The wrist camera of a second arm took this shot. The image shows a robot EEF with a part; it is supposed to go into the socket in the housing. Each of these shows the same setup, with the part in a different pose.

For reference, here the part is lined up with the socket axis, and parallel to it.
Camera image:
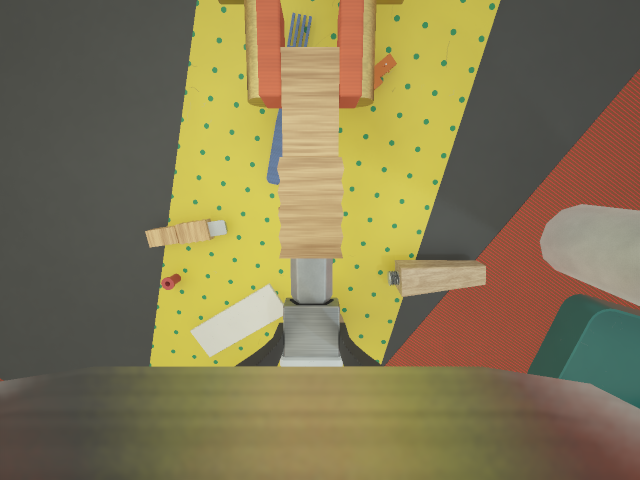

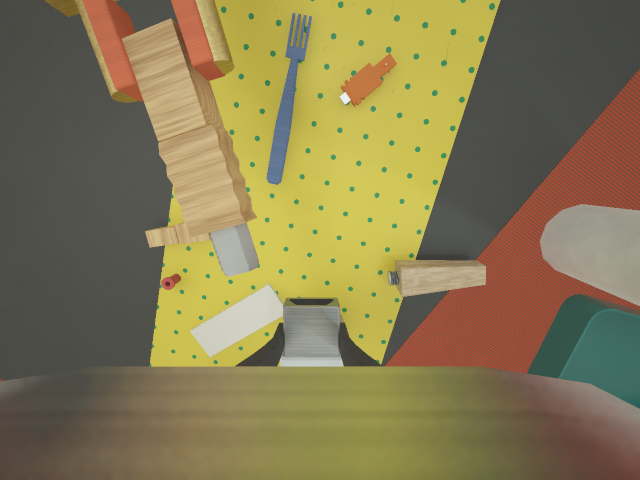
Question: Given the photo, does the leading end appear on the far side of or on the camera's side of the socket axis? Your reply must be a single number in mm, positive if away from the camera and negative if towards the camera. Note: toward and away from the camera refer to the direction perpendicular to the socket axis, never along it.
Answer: 8
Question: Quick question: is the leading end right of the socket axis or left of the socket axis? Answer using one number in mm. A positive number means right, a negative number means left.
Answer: -27
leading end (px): x=240, y=272
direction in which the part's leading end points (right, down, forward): [0.27, 0.95, 0.16]
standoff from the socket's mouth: 10 mm

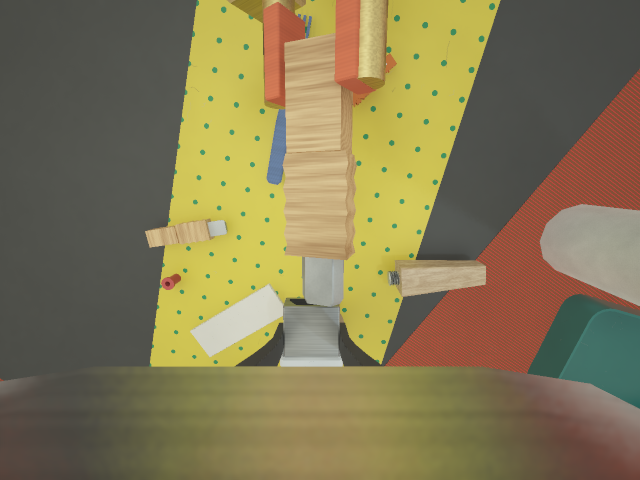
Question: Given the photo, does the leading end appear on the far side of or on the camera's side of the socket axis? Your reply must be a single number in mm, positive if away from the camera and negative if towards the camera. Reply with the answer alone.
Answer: -4
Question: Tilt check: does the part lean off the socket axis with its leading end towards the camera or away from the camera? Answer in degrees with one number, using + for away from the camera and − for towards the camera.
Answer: 0
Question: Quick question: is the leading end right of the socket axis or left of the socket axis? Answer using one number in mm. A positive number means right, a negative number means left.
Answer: 3
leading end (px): x=320, y=302
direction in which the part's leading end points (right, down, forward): [0.00, 0.99, 0.15]
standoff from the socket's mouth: 1 mm
